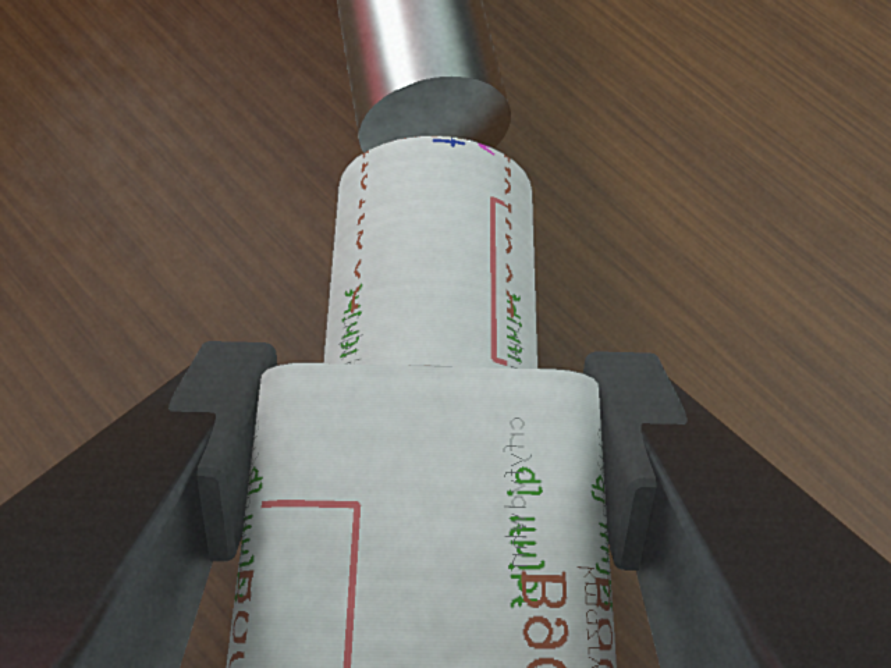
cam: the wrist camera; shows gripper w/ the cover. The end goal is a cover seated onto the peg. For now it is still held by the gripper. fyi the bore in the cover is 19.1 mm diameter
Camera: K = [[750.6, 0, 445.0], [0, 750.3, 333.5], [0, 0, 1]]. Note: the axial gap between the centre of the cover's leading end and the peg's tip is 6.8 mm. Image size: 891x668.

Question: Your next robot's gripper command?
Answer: Swing the cover's tail end 11° right and 2° to the far side, pivoting on its leading end. Move the cover 1.5 mm right and 2.6 mm to the near side. Then guide it straight on.
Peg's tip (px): (435, 130)
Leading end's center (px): (435, 195)
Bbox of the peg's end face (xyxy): [359, 76, 510, 175]
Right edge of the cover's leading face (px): (531, 190)
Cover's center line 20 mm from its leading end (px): (431, 357)
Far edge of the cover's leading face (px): (445, 243)
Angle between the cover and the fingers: 39°
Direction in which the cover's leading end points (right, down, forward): [0.02, -0.92, 0.39]
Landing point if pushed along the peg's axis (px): (425, 146)
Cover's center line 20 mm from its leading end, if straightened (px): (467, 355)
